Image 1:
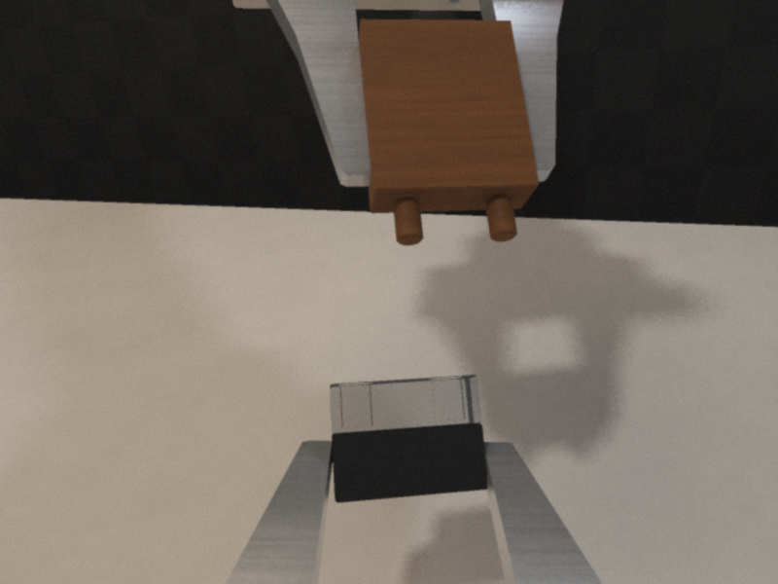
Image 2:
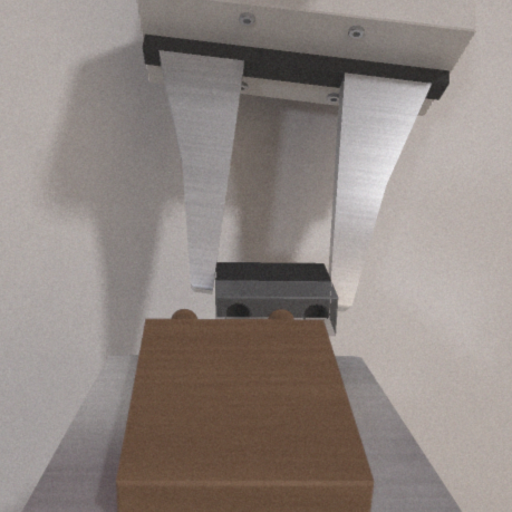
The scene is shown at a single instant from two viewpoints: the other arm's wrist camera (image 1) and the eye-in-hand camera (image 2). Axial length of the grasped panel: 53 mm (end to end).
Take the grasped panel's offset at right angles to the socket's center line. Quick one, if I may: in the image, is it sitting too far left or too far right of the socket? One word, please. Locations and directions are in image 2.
left
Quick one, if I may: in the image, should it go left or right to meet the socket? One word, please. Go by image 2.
right
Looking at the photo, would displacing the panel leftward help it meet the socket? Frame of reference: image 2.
No
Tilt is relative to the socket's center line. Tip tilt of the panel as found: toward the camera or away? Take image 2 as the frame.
As found, the tip is tilted 3.4° toward the camera.
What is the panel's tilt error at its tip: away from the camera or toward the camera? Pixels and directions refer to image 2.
The tip is off by 3.4° toward the camera.
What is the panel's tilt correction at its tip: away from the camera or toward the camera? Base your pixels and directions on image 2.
The tip needs 3.4° away from the camera.
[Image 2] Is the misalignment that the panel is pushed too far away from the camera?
No
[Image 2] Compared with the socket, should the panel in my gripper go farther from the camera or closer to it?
It should go farther from the camera.
